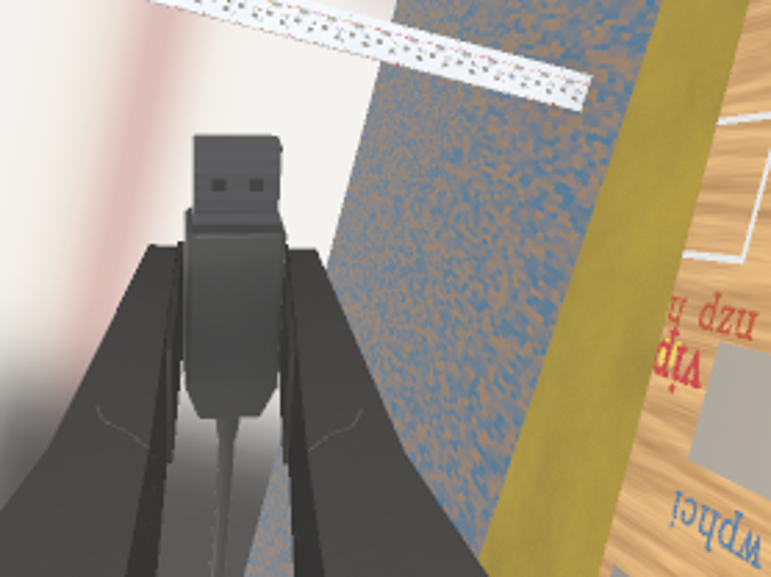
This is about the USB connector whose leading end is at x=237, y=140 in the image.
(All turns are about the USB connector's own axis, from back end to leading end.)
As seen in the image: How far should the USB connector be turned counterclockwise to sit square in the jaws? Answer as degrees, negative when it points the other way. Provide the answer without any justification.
-6
